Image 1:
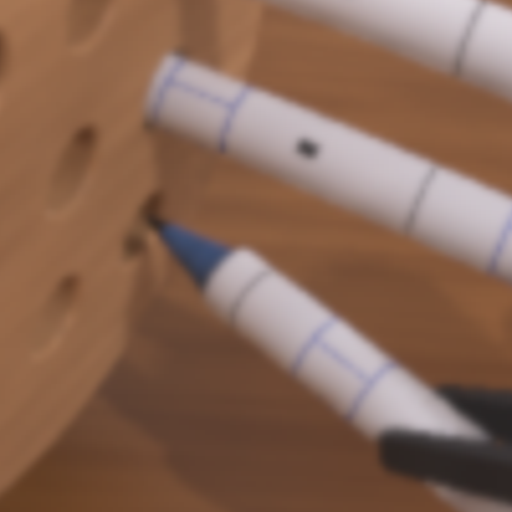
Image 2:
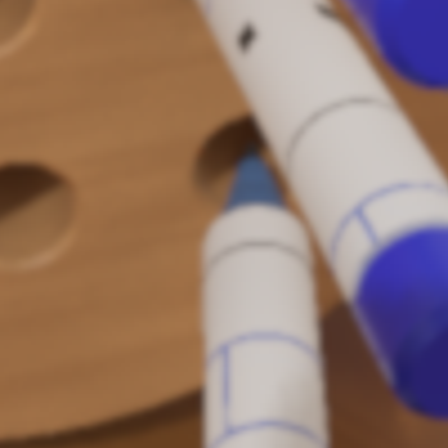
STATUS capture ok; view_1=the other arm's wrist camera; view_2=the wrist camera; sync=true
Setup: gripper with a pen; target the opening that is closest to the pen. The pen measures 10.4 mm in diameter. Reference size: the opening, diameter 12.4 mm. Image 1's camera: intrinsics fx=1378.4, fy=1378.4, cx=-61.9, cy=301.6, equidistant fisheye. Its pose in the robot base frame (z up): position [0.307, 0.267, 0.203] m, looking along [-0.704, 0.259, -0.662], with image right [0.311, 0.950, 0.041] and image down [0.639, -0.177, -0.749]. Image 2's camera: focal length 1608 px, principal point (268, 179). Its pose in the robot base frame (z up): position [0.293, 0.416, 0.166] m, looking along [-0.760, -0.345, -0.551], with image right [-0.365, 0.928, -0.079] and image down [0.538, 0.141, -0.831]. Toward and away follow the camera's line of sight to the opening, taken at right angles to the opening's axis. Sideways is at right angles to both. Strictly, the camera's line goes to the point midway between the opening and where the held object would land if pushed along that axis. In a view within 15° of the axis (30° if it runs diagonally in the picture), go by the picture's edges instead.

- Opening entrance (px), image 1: (143, 230)
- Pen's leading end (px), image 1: (147, 217)
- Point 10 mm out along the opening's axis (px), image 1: (199, 256)
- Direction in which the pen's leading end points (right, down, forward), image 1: [-0.65, -0.58, 0.49]
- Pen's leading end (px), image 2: (251, 147)
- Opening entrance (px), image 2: (253, 167)
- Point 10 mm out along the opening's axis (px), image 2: (277, 217)
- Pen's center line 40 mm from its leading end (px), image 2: (265, 422)
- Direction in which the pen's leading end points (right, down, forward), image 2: [-0.04, -0.62, 0.79]
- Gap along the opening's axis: 0.0 cm
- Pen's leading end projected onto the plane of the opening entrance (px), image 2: (251, 145)
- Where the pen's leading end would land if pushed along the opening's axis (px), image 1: (145, 216)

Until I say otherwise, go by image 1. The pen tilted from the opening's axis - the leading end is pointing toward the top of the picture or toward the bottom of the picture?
Up

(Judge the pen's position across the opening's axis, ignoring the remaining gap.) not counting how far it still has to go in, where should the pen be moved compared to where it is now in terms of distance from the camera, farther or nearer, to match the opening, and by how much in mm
farther, 2 mm

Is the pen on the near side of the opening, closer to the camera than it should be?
Yes

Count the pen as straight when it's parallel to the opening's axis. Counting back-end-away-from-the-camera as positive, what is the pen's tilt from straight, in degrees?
-7 degrees

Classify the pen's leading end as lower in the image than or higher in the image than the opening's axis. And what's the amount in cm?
Higher, 0.2 cm

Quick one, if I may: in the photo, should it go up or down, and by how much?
Down, 2 mm

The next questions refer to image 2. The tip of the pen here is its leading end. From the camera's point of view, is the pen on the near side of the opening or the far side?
The near side.

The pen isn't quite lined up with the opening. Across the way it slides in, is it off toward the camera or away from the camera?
toward
